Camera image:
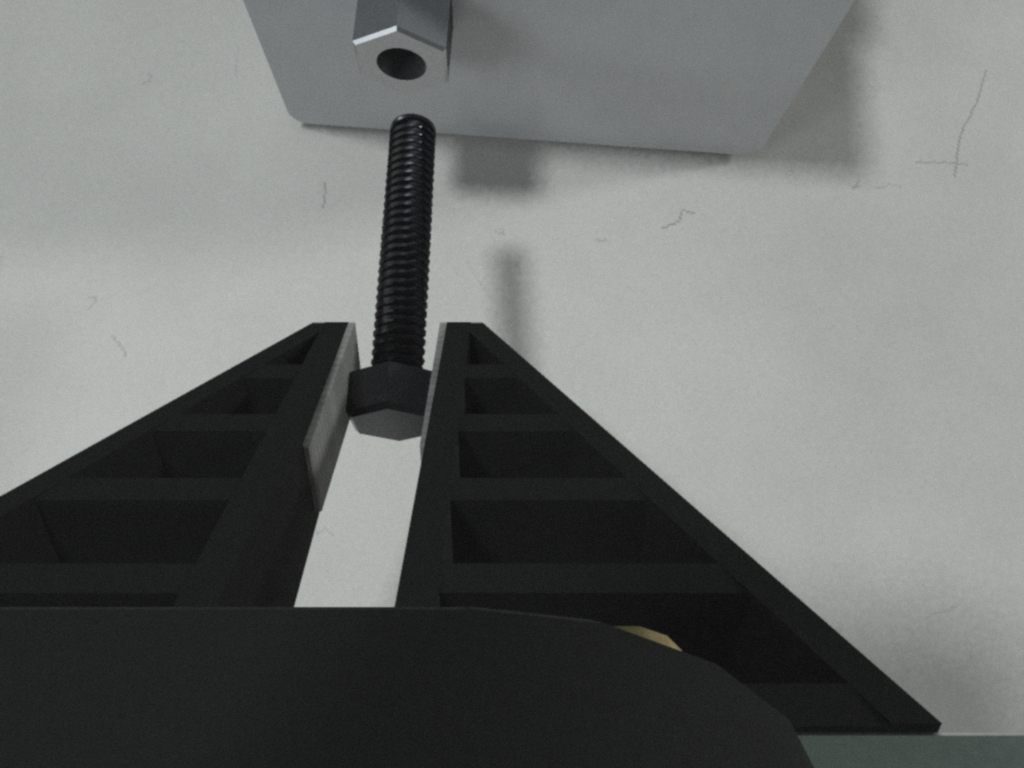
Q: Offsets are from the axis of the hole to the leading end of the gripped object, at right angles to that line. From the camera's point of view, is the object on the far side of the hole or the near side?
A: The near side
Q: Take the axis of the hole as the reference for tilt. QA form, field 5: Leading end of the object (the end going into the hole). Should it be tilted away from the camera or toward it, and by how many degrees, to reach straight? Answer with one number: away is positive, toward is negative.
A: -10°
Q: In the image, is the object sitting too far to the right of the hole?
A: Yes
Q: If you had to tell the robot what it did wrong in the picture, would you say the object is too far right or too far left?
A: I'd say it's too far right.
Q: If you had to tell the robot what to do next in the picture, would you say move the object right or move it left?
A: I'd say move it left.
